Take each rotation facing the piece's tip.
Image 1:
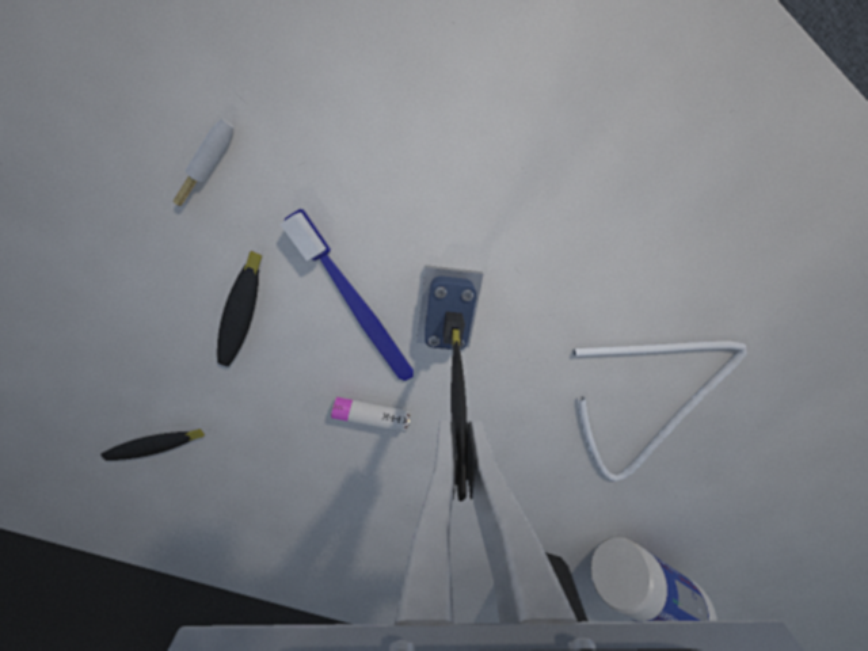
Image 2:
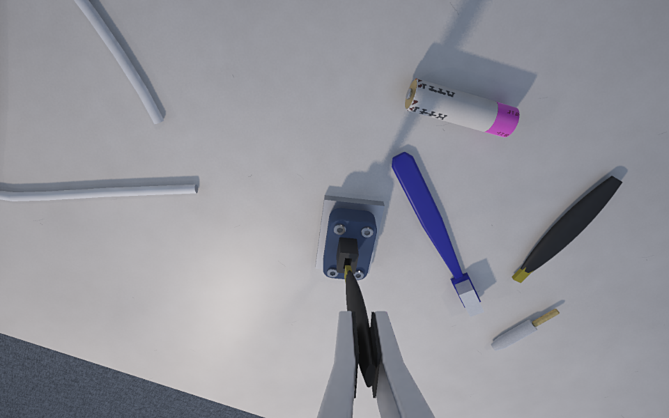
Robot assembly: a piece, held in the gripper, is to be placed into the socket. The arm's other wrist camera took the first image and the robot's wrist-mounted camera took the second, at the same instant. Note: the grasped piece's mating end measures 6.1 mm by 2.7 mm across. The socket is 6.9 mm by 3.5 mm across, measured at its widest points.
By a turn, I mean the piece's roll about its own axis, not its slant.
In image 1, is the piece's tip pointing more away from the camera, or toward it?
Away
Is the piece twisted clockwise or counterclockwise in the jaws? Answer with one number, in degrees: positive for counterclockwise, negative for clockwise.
4
